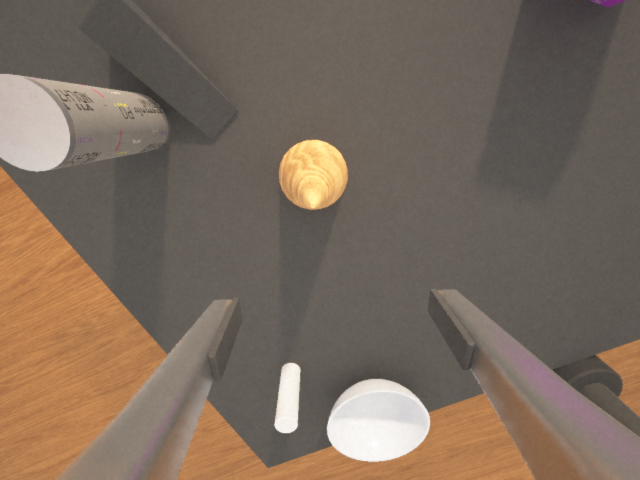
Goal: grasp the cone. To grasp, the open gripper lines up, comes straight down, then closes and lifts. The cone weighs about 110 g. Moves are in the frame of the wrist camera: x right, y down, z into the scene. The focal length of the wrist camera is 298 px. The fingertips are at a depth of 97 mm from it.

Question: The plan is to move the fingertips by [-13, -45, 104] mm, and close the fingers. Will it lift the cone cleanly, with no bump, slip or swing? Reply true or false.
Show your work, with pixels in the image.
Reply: Open fingertips: [262, 205] and [353, 201]
Their height above the table: 128 mm
Way in: clear.
Between the pads: nothing. They close 9 mm short of it.
Answer: false

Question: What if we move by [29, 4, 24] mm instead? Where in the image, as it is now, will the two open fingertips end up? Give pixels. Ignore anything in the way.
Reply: [327, 305] and [478, 298]

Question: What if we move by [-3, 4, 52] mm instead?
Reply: [263, 291] and [384, 285]

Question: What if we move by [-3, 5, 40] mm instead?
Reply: [257, 300] and [390, 294]

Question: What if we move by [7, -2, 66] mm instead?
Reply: [285, 277] and [397, 272]

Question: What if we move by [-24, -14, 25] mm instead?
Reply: [199, 260] and [348, 253]

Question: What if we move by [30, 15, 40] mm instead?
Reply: [328, 322] and [461, 316]

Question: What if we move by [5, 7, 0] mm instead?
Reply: [257, 330] and [444, 321]
